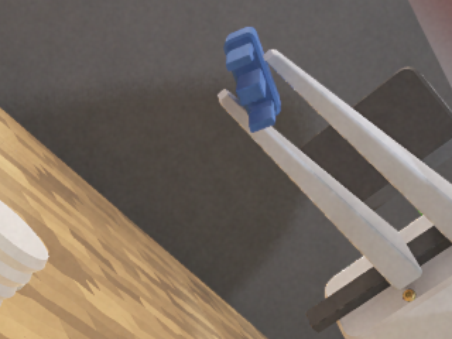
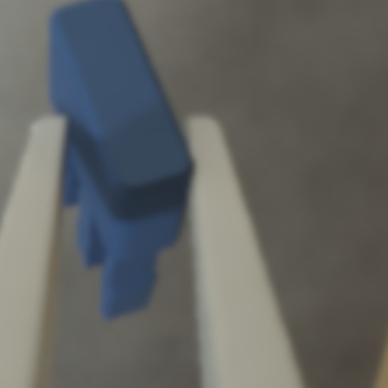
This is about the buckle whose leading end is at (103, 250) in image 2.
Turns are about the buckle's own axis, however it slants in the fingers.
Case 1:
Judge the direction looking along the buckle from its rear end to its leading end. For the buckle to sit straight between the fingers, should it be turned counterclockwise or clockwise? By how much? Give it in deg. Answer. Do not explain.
Clockwise, 20 degrees

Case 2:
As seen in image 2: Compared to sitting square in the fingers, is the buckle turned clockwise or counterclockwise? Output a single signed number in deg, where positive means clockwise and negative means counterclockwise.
-20

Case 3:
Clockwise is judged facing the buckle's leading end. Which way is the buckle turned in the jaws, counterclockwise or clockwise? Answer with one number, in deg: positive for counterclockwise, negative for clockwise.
-20
